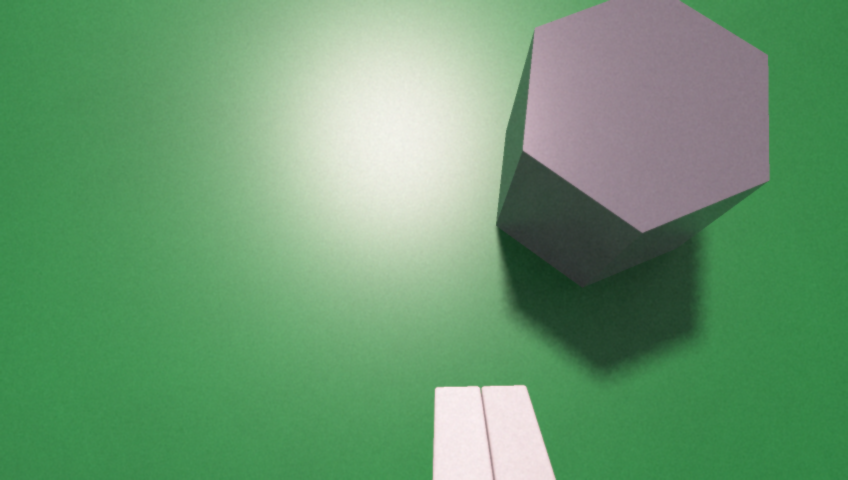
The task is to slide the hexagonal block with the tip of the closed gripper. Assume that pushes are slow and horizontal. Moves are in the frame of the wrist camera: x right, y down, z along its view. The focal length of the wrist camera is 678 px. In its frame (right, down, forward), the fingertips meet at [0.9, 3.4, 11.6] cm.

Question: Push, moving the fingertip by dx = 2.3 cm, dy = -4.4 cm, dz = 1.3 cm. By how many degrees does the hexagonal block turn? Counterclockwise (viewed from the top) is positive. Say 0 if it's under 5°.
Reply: 0

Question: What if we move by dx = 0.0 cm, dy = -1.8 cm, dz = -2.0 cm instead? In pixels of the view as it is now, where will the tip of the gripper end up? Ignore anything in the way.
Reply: [490, 354]

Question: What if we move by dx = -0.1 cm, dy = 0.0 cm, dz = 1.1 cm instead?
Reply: [470, 420]

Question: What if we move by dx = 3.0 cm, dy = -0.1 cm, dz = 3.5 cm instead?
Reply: [601, 389]

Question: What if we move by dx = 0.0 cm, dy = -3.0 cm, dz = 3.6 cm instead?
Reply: [466, 255]
